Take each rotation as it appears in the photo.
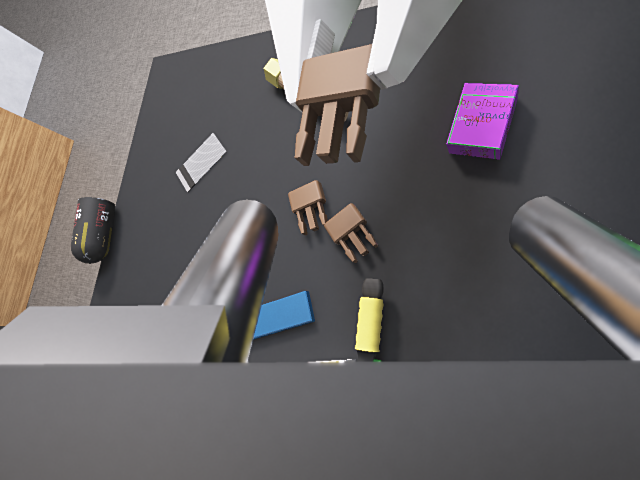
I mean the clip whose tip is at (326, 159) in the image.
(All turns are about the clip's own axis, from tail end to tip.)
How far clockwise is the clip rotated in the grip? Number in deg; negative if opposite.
15
